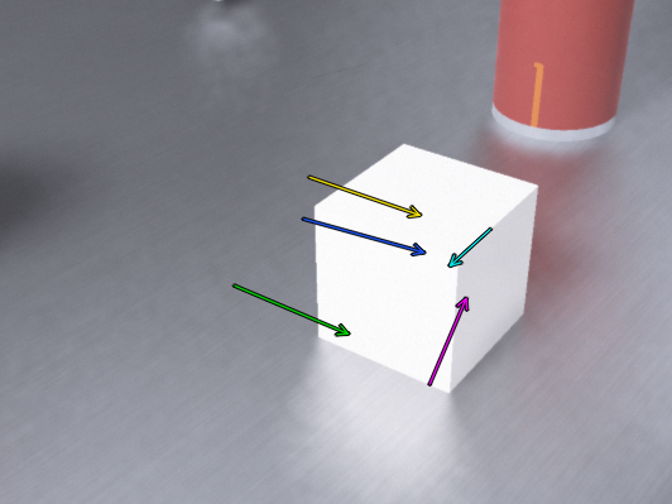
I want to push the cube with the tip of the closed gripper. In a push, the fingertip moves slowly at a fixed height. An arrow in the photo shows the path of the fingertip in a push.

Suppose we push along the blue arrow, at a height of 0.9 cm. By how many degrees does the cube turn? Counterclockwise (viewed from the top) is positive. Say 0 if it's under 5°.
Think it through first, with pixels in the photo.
The push goes from (303, 218) to (423, 252).
In the photo, it goes mostly right.
The center of mass is at (425, 263). Projected to the push's height, it's at (423, 301).
The push's line passes above the center of mass.
Pushing right, above the center of mass, turns it clockwise.
Answer: -26
